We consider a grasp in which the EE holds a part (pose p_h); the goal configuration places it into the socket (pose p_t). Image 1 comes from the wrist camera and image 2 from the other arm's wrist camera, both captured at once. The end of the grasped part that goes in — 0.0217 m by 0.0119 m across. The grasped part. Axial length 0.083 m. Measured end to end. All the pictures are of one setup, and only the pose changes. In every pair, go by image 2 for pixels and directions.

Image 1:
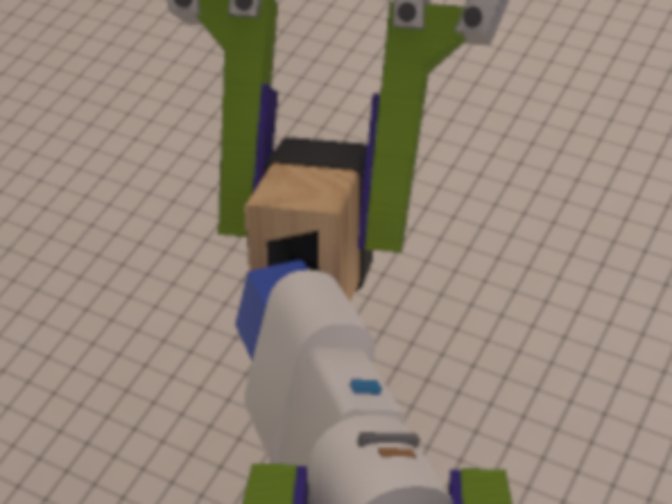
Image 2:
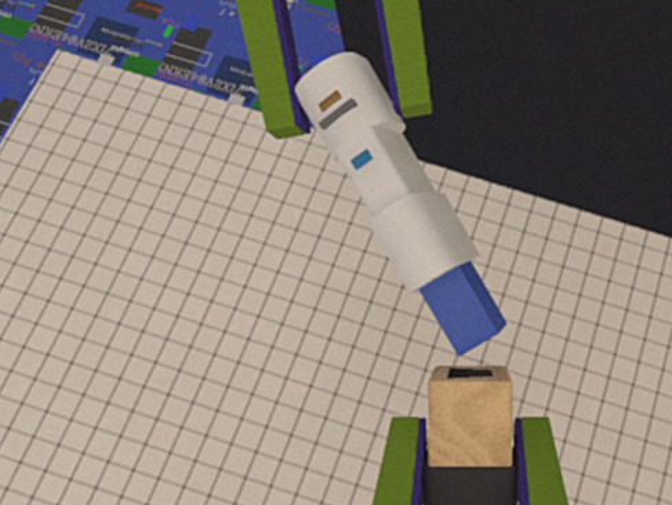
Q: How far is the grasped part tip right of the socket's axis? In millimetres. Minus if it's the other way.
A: 4
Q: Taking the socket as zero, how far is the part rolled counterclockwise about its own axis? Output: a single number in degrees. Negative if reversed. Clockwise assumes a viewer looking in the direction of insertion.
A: -16
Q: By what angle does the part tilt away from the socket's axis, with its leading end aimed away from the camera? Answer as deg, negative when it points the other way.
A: 0
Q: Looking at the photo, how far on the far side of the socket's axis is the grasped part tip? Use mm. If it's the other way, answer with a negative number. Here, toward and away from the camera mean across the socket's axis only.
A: 3
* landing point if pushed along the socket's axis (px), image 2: (485,371)
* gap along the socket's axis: 9 mm

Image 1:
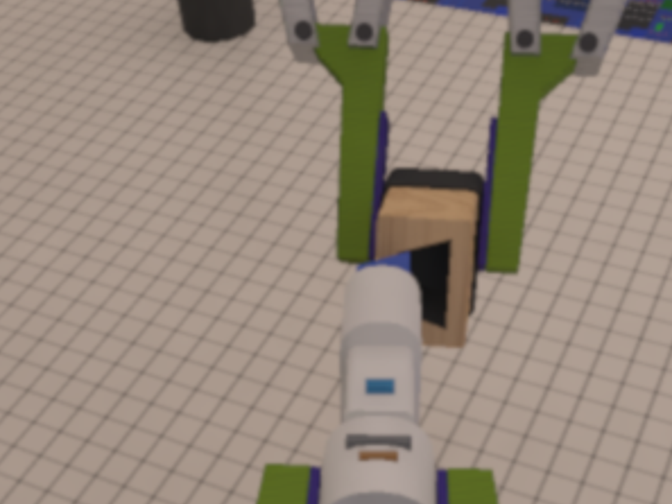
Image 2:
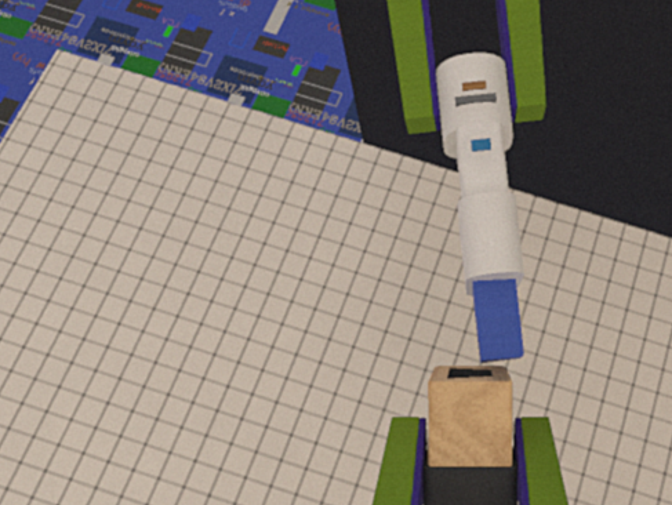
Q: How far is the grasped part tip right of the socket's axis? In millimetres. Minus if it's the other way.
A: 9
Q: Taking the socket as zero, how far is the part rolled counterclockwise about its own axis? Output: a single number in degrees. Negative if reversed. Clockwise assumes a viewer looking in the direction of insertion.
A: 0
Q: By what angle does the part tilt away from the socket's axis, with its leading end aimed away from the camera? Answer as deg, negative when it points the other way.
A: -9
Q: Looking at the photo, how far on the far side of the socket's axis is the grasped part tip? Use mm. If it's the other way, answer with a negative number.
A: 1
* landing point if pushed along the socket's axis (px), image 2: (501,372)
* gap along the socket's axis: 4 mm

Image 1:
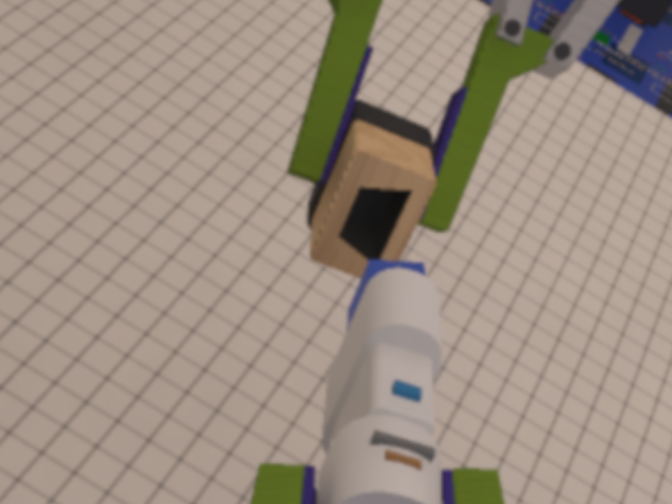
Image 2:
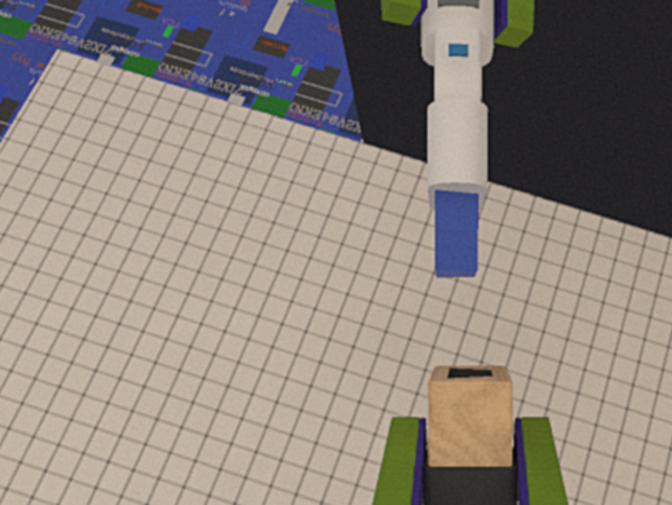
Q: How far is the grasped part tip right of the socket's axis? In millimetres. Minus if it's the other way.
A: -4
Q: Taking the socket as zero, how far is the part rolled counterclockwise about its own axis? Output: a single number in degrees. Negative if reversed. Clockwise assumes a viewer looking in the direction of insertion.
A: 2
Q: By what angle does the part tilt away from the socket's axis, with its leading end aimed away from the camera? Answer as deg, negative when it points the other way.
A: -5
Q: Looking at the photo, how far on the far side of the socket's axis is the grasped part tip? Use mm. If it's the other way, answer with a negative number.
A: 5
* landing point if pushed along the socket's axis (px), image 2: (456,370)
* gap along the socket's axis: 28 mm

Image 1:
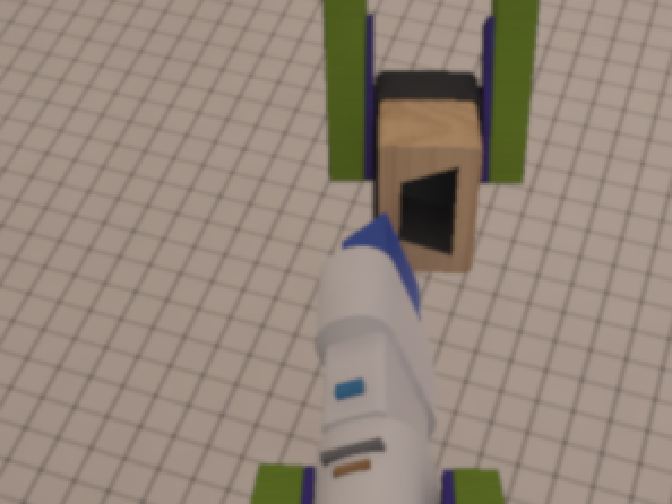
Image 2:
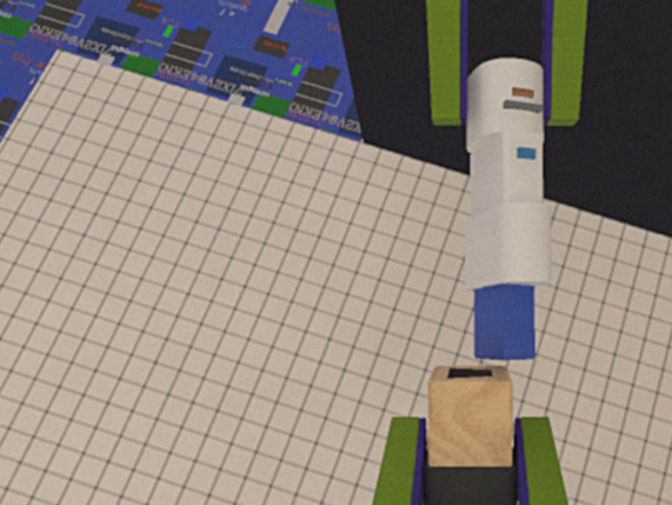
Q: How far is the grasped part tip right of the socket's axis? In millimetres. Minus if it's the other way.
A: 10
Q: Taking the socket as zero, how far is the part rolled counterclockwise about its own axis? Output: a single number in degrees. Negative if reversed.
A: 22
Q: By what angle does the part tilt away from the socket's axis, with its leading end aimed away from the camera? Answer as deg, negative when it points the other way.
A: -5
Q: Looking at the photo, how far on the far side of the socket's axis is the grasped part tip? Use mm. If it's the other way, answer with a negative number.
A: 10
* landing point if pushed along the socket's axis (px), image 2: (506,368)
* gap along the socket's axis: 3 mm

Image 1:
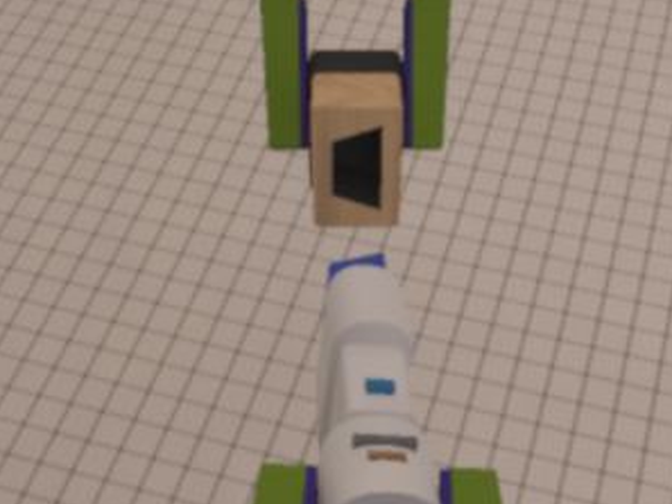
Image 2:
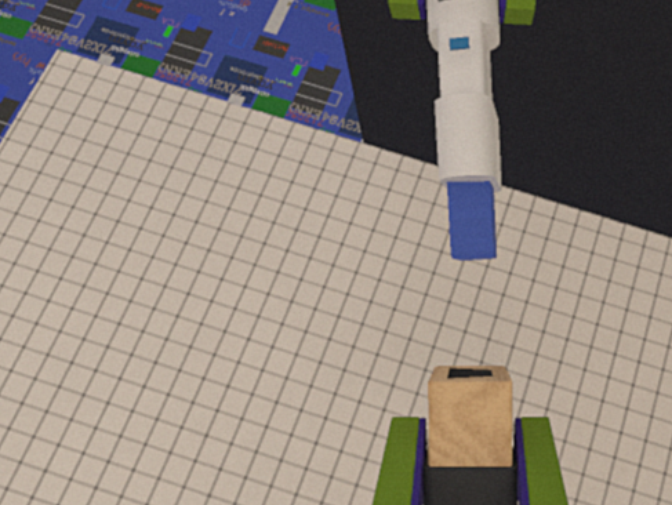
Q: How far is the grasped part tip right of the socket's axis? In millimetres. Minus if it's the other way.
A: 2
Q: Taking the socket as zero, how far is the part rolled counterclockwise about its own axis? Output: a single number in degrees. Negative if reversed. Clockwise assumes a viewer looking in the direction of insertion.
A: -7
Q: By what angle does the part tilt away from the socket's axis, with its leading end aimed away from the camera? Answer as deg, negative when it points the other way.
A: 0
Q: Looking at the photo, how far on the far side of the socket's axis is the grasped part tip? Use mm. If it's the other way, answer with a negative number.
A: 15
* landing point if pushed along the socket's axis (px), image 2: (475,366)
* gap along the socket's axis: 32 mm
